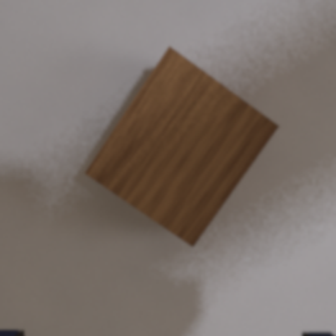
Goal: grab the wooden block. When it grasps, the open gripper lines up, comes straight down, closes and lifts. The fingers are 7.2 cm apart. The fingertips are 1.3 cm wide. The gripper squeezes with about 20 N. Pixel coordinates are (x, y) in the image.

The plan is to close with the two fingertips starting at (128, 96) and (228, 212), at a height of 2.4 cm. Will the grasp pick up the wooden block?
Yes.
